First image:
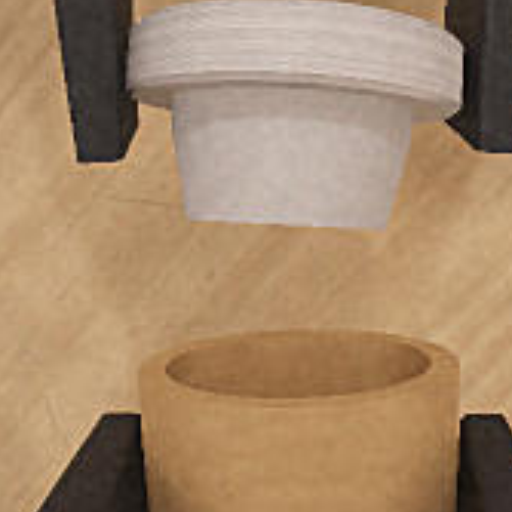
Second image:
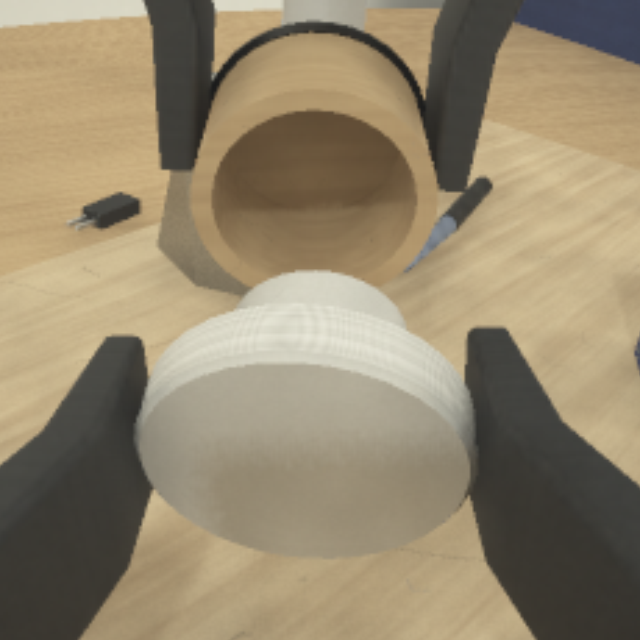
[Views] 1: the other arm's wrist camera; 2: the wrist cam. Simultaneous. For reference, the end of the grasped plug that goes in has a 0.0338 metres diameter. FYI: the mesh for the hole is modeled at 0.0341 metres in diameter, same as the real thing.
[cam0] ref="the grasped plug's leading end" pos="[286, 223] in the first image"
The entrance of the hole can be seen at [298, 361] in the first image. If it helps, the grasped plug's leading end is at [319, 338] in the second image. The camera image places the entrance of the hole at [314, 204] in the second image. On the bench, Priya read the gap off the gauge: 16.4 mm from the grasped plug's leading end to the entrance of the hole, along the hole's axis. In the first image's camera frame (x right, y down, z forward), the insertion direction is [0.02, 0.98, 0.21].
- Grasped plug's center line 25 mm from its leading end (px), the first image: [296, 49]
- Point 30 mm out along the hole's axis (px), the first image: [292, 124]
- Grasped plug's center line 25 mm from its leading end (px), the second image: [303, 465]
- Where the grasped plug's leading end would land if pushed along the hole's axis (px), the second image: [319, 277]
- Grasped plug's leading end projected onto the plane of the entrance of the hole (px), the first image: [289, 337]
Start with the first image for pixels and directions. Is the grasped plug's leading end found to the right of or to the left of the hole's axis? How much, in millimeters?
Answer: Left, 1.1 mm
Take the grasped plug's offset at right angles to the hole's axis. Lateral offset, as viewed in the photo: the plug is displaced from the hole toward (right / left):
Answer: Left
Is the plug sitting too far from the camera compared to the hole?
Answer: Yes
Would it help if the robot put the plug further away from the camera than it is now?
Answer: No
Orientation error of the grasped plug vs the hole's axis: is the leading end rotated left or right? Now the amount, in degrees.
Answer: Left, 5°
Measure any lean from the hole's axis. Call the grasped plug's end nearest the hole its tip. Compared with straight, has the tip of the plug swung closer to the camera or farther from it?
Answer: closer
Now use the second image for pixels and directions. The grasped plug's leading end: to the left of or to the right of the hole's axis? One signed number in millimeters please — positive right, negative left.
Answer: +0.9
